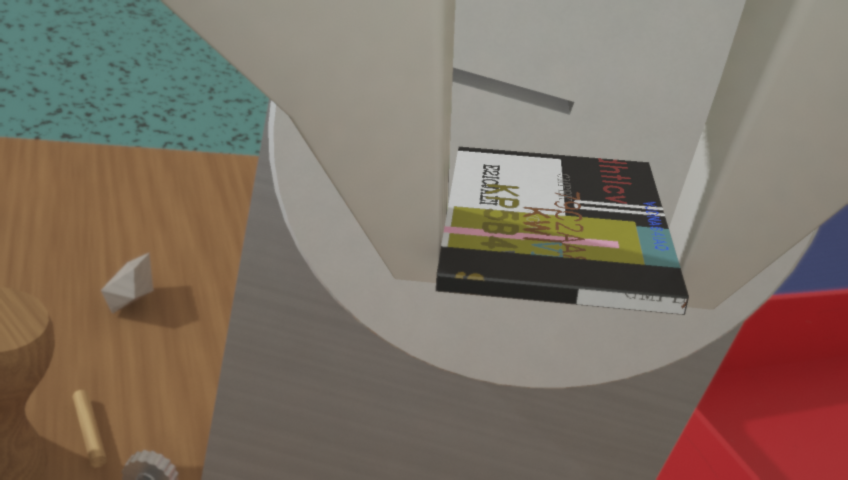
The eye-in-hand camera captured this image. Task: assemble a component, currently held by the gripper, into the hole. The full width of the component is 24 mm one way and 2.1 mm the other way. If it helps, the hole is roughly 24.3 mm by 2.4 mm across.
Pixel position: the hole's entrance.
(502, 88)
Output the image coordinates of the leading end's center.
(552, 161)
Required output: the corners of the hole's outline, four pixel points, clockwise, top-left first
(433, 61), (574, 101), (569, 115), (429, 75)
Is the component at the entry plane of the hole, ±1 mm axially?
no
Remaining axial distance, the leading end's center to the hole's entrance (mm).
36.8 mm
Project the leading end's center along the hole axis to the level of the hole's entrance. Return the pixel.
(546, 64)
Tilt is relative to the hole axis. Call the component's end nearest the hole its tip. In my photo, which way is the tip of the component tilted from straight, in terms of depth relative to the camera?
Away from the camera
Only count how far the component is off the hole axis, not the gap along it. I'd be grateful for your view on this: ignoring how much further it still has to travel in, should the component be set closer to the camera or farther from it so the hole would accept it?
farther
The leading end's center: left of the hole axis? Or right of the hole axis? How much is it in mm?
right, 7.2 mm
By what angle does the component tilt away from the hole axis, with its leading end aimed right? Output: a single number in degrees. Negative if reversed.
0
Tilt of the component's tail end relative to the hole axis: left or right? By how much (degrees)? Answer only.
0°
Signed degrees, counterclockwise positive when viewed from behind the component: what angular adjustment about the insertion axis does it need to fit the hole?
-12
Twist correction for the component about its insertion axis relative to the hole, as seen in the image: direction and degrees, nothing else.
clockwise 12°
